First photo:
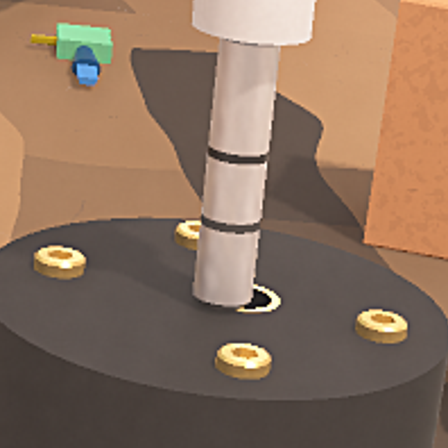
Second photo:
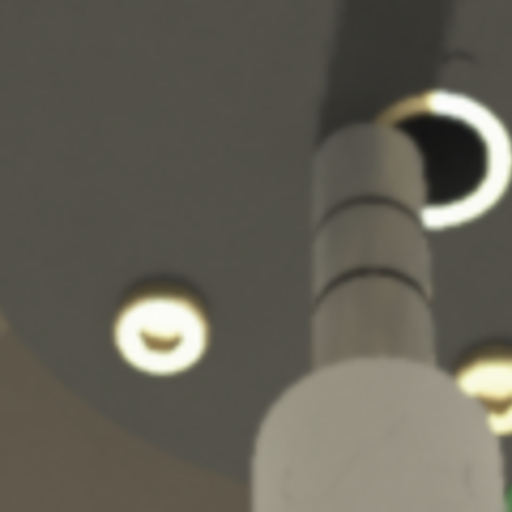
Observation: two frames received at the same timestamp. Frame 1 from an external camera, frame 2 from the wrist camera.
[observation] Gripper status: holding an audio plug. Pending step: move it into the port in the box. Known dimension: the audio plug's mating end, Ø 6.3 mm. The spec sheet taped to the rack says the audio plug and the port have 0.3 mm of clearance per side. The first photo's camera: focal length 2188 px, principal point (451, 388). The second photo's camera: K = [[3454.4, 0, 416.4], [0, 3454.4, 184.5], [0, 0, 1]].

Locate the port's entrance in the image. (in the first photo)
(240, 297)
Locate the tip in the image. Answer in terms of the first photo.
(221, 303)
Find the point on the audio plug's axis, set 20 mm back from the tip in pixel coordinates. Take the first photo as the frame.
(241, 124)
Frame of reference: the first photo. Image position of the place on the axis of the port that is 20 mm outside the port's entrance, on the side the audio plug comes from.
(263, 122)
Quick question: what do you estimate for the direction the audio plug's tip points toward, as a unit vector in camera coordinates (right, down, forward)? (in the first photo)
[-0.14, 0.93, 0.35]
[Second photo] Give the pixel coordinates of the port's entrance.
(434, 160)
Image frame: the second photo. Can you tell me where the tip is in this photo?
(367, 163)
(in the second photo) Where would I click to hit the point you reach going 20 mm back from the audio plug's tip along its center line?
(373, 351)
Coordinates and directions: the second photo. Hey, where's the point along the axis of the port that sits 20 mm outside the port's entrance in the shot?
(438, 358)
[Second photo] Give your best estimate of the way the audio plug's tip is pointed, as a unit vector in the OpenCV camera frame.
[-0.03, -0.50, 0.86]
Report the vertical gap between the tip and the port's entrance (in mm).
0.2
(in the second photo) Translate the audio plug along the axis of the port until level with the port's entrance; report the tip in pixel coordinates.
(367, 161)
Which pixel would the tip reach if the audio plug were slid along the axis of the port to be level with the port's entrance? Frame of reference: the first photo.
(221, 305)
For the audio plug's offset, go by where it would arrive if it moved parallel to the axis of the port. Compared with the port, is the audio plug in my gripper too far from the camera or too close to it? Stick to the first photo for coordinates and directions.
It's too close to the camera.
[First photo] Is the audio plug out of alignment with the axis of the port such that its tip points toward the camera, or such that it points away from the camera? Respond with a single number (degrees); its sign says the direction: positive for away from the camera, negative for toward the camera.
-2
